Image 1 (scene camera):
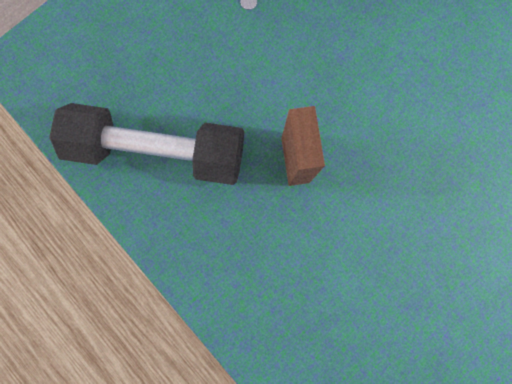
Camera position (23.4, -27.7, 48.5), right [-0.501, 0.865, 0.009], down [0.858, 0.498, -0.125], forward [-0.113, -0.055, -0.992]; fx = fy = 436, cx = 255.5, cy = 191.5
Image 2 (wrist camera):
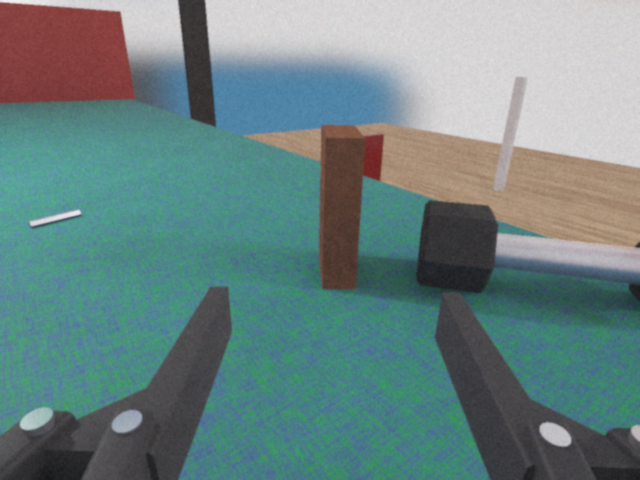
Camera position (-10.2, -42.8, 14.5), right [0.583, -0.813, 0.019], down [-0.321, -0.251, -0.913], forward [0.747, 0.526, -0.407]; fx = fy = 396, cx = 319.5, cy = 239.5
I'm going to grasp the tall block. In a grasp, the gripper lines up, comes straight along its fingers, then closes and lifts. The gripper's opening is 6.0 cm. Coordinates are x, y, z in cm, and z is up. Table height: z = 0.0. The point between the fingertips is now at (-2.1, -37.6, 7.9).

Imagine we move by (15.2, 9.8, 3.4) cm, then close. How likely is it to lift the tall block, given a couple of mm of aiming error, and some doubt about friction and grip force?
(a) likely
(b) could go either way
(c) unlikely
b

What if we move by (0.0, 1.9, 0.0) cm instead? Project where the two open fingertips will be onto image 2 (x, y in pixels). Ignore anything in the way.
(188, 289) and (379, 294)

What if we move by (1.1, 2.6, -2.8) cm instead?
(209, 335) and (369, 339)
